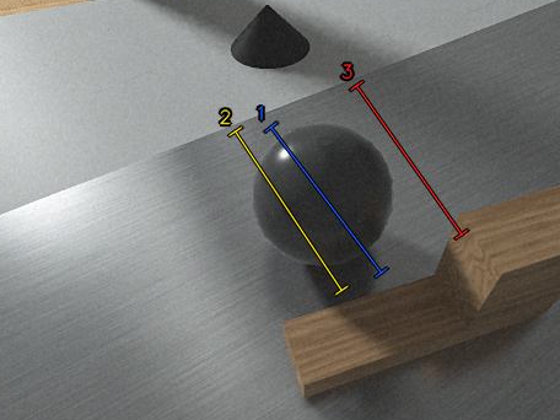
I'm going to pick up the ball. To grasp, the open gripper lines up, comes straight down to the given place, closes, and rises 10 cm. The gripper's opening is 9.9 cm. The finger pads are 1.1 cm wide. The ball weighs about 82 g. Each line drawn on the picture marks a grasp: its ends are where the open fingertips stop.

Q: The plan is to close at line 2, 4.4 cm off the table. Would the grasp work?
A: No
